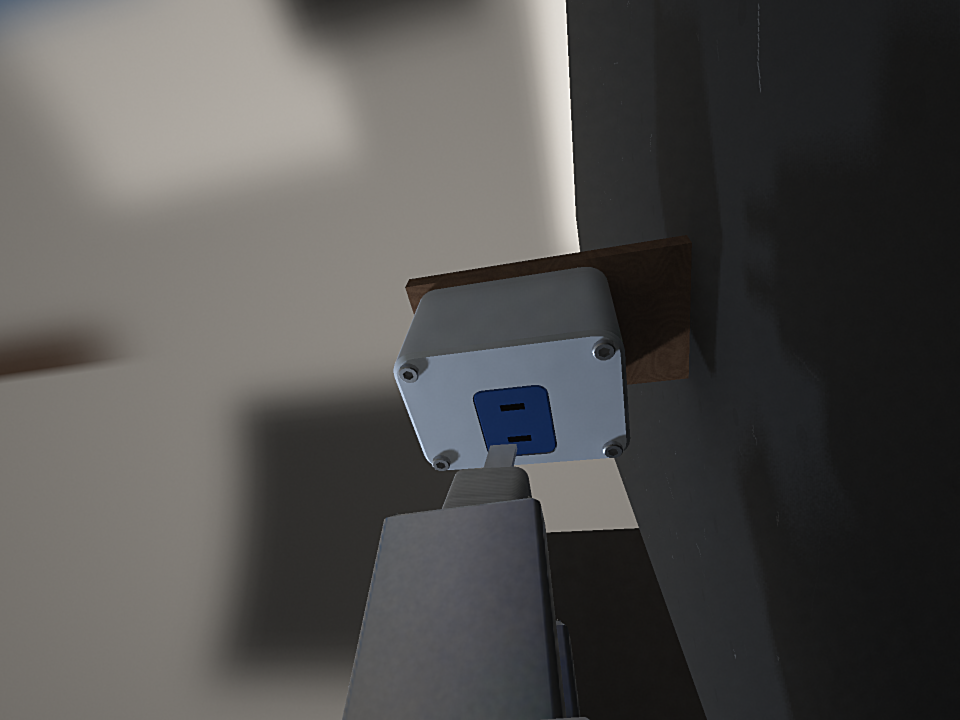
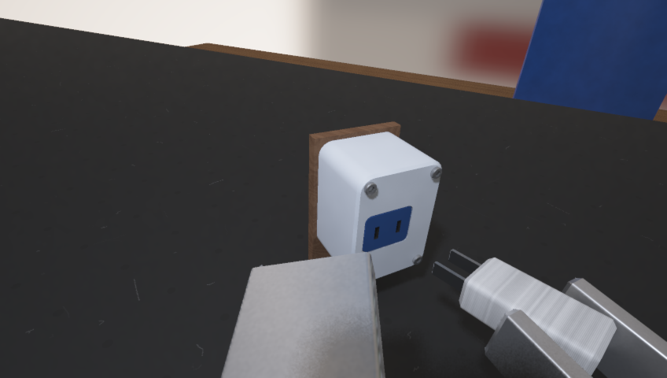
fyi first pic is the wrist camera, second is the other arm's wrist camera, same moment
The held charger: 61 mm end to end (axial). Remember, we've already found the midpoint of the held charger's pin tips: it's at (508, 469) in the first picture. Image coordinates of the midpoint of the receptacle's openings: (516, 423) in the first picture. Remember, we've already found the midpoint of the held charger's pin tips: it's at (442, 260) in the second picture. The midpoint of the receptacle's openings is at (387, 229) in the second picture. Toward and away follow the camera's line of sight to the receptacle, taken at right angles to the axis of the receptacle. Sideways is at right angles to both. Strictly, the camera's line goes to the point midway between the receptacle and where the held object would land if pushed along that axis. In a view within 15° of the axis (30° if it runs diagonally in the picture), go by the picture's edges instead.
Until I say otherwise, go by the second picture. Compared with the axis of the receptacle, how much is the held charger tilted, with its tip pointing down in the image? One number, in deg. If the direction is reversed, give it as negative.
12
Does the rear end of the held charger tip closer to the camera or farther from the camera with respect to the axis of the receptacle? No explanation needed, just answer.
Farther
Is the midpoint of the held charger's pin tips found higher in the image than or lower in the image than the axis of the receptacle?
Higher
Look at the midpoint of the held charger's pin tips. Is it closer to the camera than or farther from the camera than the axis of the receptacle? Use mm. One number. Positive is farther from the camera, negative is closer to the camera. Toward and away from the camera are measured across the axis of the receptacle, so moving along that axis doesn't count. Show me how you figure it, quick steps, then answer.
The second picture: tip at (442, 260), receptacle at (387, 229)
The first picture: tip at (508, 469), receptacle at (516, 423)
Let g be the gap along the axis, d the offset away from the second picture's camera, and s the offset downward in the second picture
s ≈ -6.8 mm
In the second picture it looks 25.9 mm out along the axis: 0.79 g + 0.62 d + 0.02 s = 25.9
In the first picture it looks 11.2 mm out along the axis: 0.67 g - 0.6 d + 0.43 s = 11.2
Solving: g = 27.4 mm, d = 7.1 mm
Answer: 7.1
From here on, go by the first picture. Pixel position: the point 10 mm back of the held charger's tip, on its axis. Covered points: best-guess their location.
(502, 494)
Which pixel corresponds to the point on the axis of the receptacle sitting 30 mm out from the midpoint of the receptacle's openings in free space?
(511, 504)
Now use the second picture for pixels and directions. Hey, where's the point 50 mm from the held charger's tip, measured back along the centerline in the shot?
(566, 334)
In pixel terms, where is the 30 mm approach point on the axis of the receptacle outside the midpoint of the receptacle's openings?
(428, 270)
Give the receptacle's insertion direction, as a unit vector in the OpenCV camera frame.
[-0.46, -0.47, 0.75]
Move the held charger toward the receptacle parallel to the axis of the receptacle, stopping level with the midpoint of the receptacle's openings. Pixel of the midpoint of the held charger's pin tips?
(404, 226)
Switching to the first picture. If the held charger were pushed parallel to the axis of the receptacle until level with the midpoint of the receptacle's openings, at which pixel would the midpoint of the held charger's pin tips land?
(512, 397)
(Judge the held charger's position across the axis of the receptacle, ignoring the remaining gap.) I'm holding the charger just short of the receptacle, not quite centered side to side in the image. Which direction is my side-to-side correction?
Rightward.
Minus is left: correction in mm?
1.4 mm
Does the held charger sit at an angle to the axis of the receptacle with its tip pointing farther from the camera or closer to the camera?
Farther
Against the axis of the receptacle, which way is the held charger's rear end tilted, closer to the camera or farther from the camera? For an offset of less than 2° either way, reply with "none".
Closer
